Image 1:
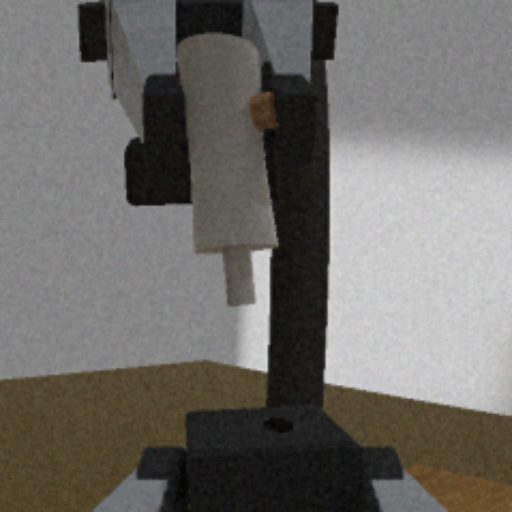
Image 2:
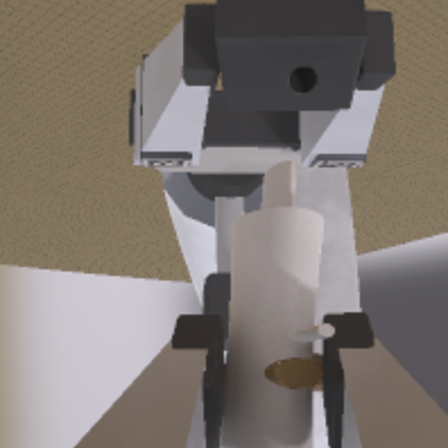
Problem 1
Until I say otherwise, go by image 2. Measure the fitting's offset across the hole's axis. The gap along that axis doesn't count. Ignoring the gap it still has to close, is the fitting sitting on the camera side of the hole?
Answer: Yes

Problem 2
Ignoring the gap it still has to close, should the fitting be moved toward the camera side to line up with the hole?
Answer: No

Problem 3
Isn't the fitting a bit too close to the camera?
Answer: Yes

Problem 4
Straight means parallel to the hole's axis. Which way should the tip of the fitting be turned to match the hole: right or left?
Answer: Left

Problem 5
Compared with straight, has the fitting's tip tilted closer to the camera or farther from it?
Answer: Farther from the camera.

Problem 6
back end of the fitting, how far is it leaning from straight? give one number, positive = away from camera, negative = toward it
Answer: -3°

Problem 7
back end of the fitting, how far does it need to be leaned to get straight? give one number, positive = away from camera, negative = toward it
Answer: +3°

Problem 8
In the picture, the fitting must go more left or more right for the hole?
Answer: More right

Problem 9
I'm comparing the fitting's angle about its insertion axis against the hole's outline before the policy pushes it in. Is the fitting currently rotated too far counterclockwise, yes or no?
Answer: No.

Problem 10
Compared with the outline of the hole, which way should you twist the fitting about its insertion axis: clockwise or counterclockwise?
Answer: Twist it counterclockwise.

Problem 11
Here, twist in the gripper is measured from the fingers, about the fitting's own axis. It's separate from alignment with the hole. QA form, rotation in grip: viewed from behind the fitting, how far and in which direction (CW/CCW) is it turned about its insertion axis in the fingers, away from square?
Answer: 26° CW

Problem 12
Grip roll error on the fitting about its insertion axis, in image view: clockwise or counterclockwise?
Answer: clockwise
